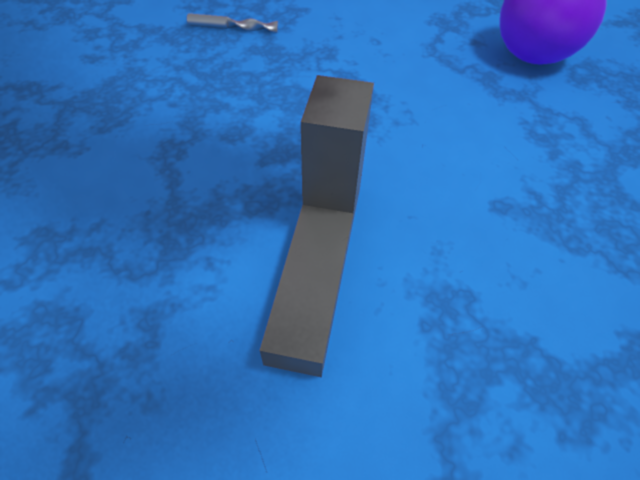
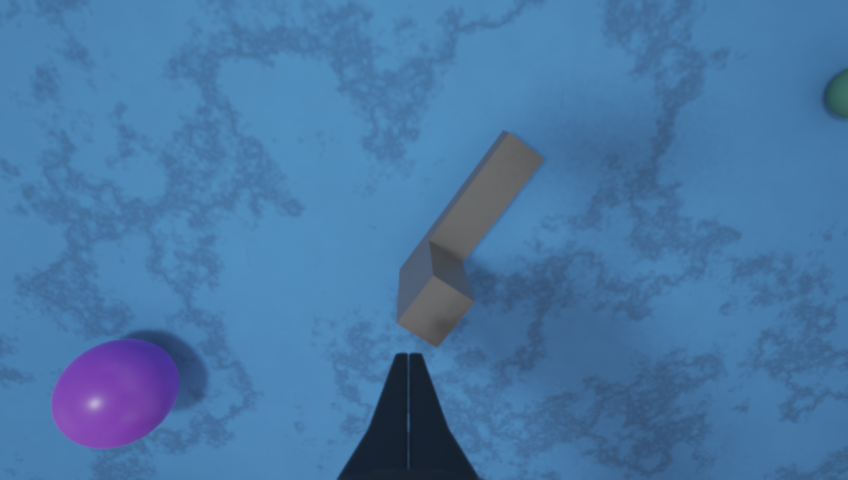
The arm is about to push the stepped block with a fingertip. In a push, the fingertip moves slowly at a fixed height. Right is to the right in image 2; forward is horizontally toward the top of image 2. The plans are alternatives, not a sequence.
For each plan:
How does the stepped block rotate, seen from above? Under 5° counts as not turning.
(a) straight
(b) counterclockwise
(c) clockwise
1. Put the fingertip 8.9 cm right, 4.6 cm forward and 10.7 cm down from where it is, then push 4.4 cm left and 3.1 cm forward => b
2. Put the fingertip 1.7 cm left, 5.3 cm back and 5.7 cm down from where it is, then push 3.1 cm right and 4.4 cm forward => a
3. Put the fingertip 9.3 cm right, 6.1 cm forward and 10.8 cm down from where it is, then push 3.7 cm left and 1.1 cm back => b
